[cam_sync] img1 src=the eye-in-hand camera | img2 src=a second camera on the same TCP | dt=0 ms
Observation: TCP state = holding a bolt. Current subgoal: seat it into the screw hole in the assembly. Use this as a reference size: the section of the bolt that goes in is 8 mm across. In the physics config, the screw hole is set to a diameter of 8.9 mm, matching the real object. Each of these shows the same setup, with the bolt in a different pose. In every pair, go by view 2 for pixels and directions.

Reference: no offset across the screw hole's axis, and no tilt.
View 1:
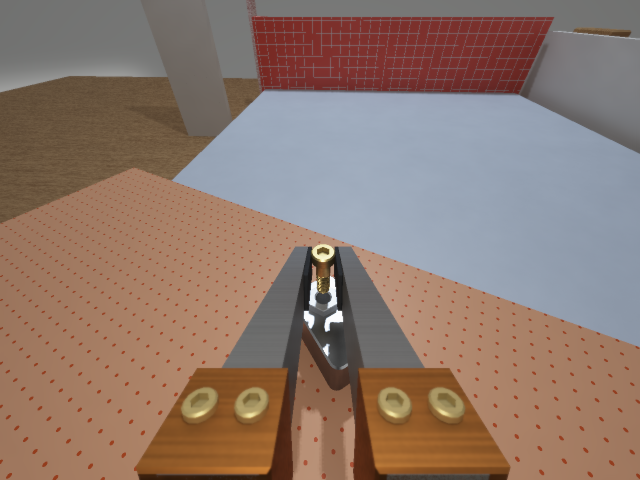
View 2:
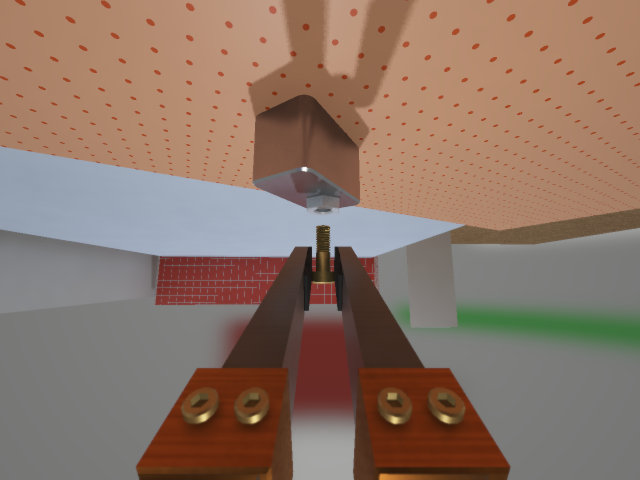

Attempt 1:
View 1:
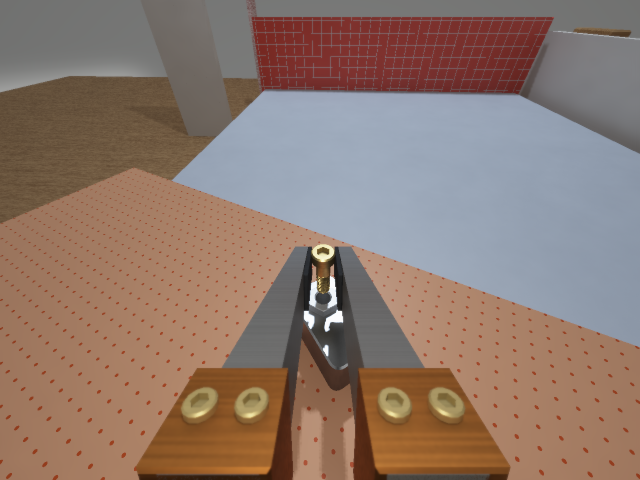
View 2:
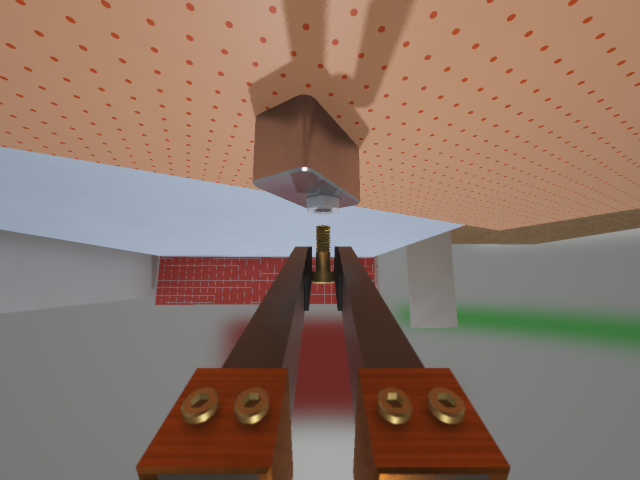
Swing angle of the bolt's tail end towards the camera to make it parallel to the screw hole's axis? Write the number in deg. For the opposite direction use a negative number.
0
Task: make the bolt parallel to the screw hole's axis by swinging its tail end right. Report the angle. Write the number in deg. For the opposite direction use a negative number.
0
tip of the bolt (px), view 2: (323, 226)
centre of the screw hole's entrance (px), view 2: (323, 211)

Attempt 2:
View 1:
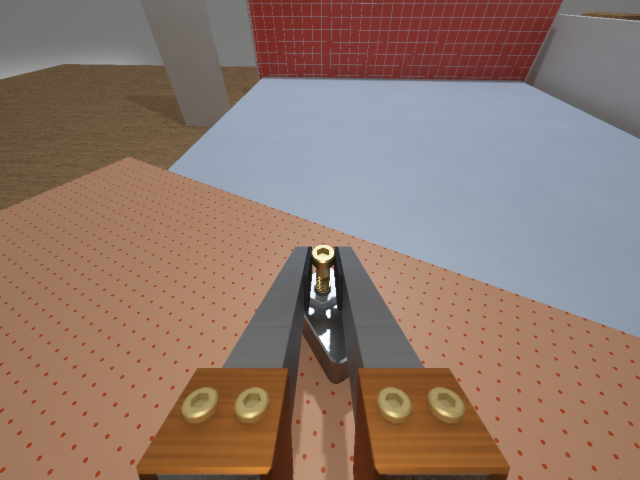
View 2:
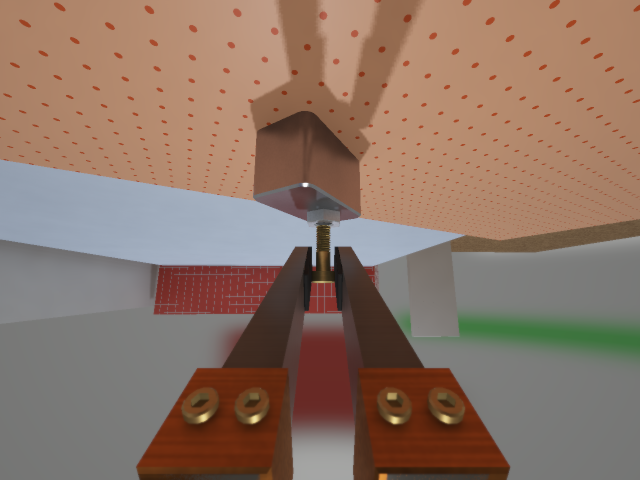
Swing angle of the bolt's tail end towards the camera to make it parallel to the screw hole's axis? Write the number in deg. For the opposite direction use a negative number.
0
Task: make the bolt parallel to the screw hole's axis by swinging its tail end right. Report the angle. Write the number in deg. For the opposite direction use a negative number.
0
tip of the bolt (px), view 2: (323, 226)
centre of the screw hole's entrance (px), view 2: (323, 224)

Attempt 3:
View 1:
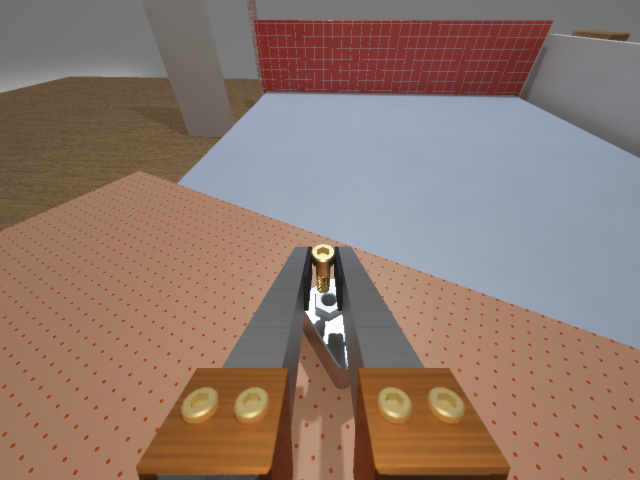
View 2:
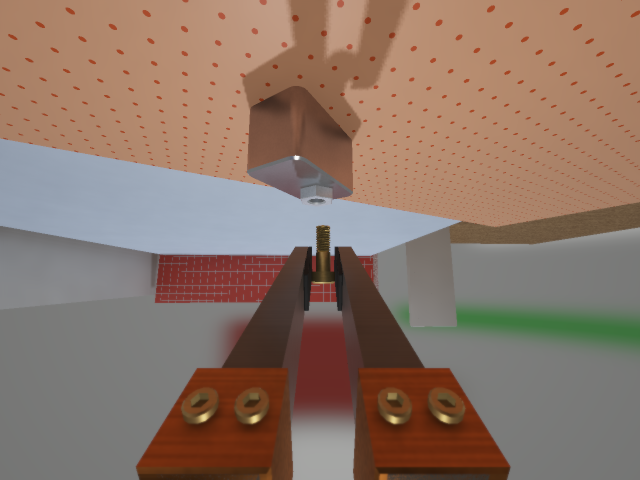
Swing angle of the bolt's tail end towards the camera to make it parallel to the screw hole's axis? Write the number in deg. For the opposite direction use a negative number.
0
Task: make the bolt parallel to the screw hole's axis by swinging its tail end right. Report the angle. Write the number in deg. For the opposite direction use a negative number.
0
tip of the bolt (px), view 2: (323, 226)
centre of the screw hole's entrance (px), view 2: (316, 201)

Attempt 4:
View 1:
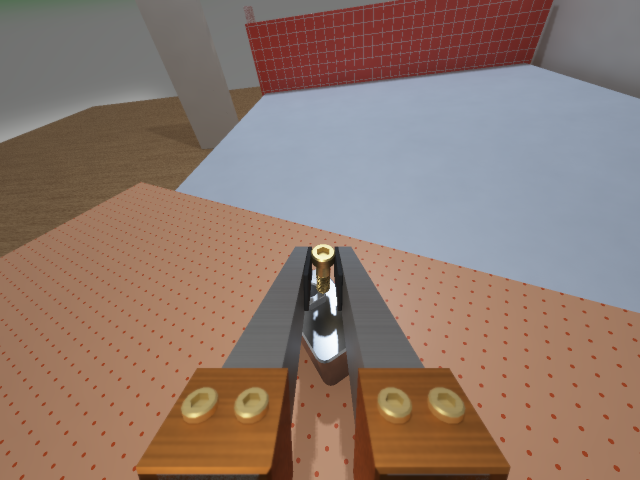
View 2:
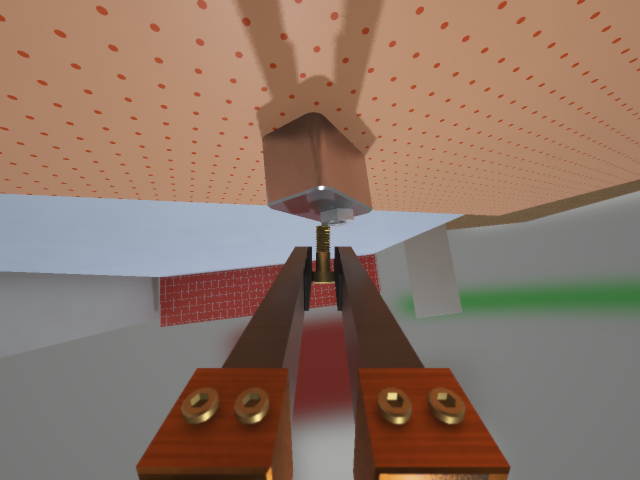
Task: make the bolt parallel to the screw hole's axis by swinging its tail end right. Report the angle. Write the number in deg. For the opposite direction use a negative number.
7
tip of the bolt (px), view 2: (323, 226)
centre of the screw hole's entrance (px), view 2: (337, 223)

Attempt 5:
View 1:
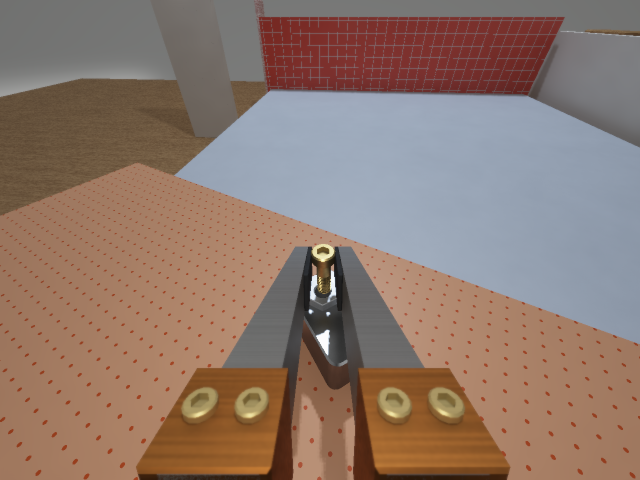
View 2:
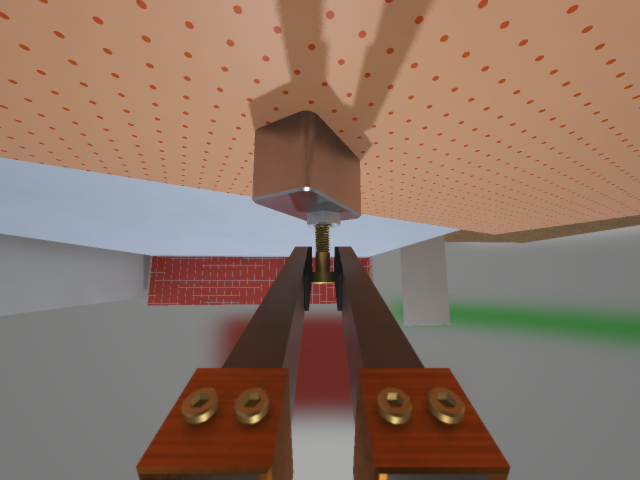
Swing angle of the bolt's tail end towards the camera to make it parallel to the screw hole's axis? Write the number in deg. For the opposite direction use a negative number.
0
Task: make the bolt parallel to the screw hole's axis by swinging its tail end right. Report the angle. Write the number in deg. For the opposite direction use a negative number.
-1
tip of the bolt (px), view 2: (322, 226)
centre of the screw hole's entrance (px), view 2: (323, 225)
